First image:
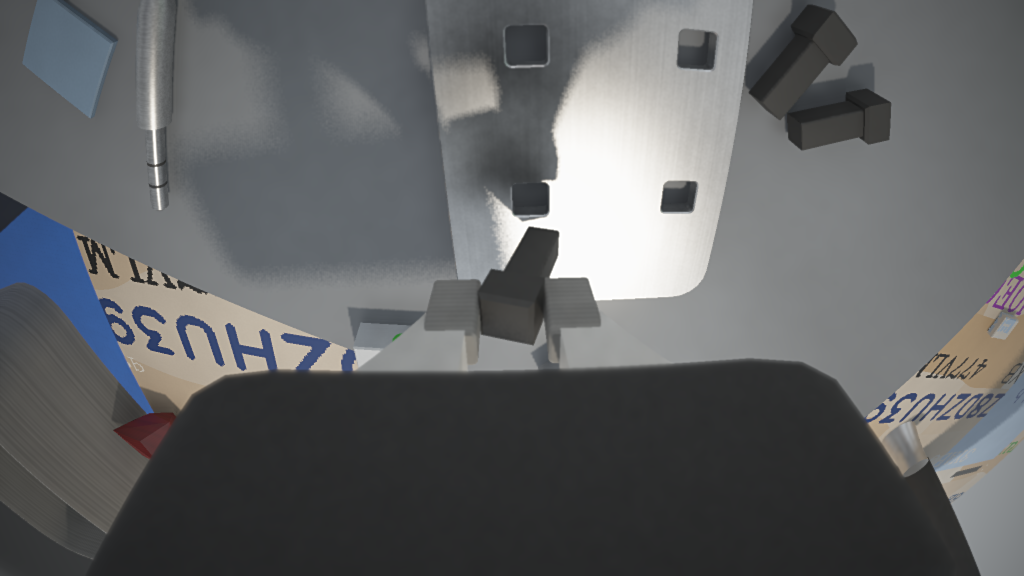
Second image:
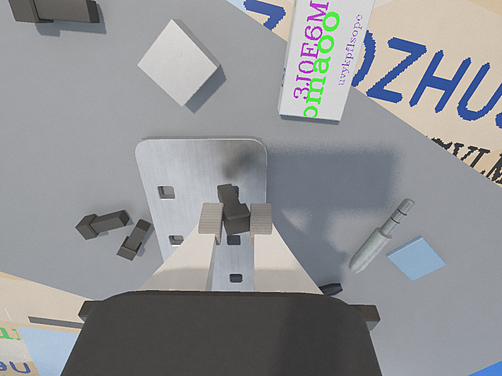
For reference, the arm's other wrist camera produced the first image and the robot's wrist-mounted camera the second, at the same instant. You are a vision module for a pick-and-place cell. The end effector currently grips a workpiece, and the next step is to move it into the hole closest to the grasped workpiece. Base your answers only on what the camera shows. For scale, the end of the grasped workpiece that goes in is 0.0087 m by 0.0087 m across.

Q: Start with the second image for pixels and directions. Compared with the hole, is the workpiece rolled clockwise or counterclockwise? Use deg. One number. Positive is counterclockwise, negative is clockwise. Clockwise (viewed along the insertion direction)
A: -1
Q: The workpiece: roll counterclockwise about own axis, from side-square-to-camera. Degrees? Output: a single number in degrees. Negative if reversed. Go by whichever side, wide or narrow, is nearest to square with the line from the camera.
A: -16
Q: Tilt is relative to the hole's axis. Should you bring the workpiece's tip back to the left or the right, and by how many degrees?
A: The right, 18°
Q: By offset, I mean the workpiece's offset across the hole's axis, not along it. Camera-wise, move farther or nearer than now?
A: Farther
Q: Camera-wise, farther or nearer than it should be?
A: Nearer
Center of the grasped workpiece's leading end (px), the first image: [543, 241]
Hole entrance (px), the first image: [530, 200]
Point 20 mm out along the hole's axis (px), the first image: [534, 241]
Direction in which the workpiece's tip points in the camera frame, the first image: [0.30, -0.59, 0.75]
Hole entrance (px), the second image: [230, 192]
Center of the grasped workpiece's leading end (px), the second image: [224, 190]
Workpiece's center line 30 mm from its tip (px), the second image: [237, 222]
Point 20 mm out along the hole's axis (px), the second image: [228, 211]
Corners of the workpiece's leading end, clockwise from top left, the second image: [216, 185], [231, 183], [231, 195], [217, 197]
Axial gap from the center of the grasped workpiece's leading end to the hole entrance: 9 mm
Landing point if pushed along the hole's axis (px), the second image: [225, 182]
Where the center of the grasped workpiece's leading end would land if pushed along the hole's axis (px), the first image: [541, 223]
